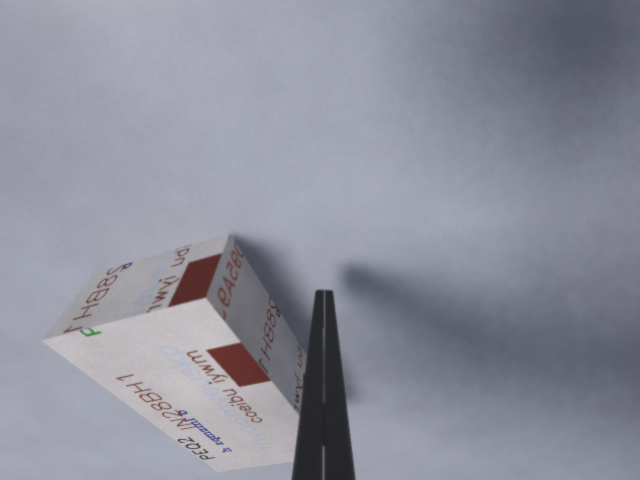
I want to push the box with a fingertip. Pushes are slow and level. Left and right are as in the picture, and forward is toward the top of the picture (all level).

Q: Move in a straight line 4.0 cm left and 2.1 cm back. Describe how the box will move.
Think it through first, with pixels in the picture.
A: The push goes from [324, 301] to [187, 350].
In the picture, it goes mostly left.
The center of mass is at [222, 373].
The push's line passes above the center of mass.
Pushing left, above the center of mass, turns it counterclockwise.
Answer: It slides, and turns counterclockwise by about 25° (seen from above).
